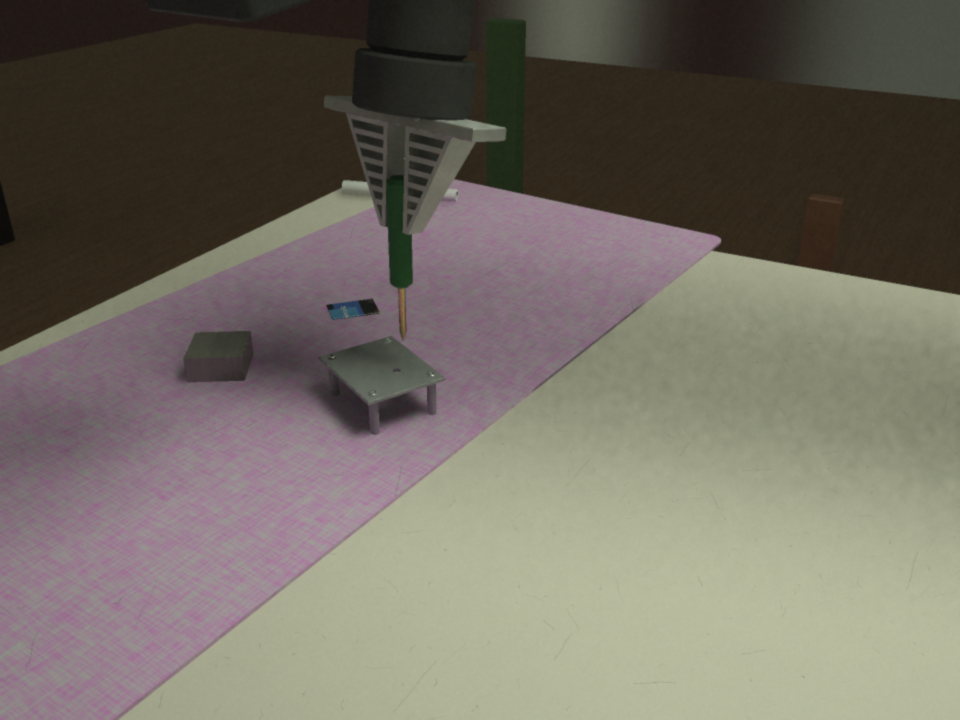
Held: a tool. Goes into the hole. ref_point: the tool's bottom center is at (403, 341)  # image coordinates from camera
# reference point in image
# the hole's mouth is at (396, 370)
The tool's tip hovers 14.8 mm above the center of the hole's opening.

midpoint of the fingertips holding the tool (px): (401, 229)
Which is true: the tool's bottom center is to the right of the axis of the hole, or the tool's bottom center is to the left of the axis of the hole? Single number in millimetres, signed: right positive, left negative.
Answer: 4
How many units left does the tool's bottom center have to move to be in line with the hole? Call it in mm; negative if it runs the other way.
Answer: 4
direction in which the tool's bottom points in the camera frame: [-0.01, 0.86, 0.51]
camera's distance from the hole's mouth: 50.7 cm
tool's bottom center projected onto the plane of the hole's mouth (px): (404, 365)
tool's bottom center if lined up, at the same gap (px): (395, 346)
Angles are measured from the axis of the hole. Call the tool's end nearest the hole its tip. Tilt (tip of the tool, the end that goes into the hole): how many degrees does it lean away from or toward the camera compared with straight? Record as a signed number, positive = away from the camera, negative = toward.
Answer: 2°
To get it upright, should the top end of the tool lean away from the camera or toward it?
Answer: away
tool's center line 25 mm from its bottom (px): (401, 299)
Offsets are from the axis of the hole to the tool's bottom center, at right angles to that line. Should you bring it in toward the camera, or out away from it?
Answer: In toward the camera
